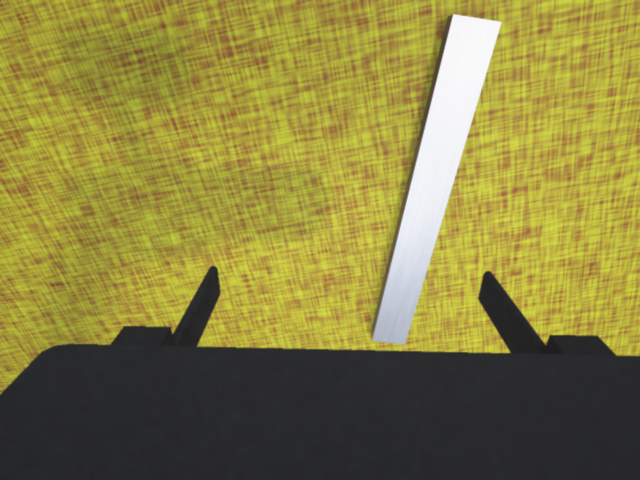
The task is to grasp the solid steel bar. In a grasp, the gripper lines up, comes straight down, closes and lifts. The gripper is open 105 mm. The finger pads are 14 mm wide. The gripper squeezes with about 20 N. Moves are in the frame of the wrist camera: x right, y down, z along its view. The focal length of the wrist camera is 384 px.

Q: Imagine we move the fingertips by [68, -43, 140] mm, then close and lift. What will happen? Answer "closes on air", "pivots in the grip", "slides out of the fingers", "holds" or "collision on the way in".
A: holds
